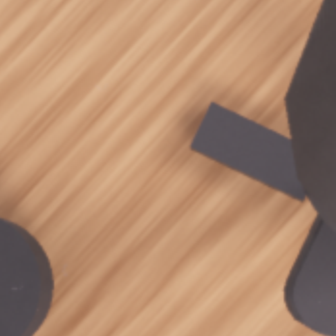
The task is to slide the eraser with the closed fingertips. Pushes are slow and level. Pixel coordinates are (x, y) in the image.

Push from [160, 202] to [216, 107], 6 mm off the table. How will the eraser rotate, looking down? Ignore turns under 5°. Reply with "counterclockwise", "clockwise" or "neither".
clockwise
